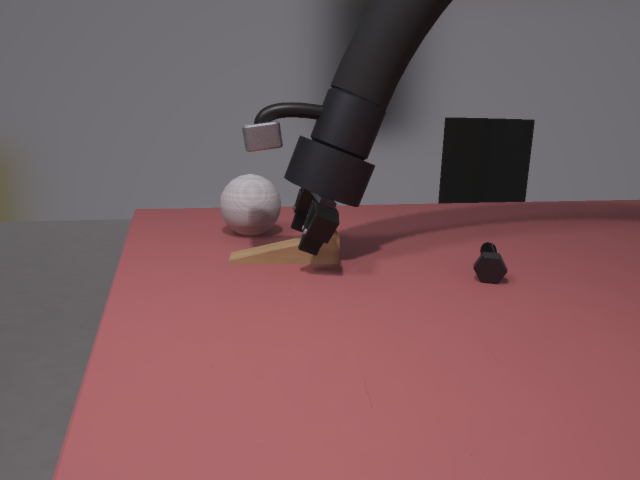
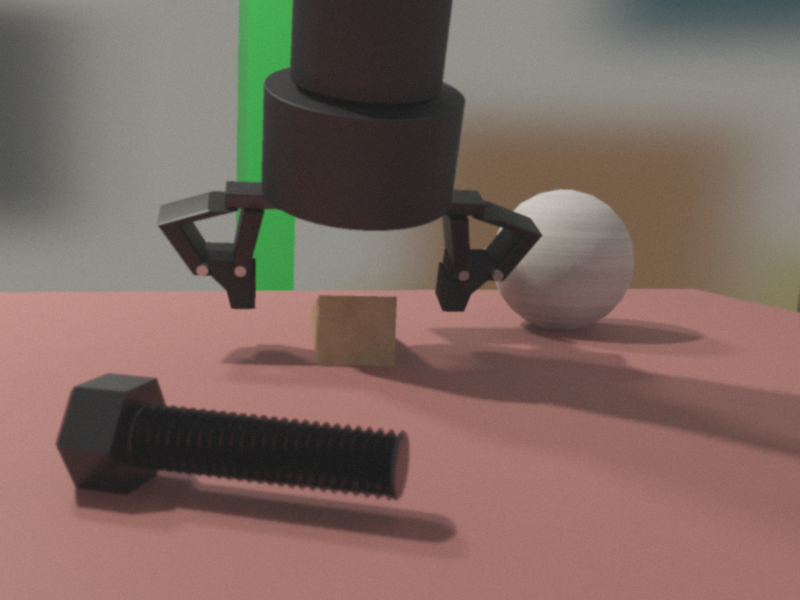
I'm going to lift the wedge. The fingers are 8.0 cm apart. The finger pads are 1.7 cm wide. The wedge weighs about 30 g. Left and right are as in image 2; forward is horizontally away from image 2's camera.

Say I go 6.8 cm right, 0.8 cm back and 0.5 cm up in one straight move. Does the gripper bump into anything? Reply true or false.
true
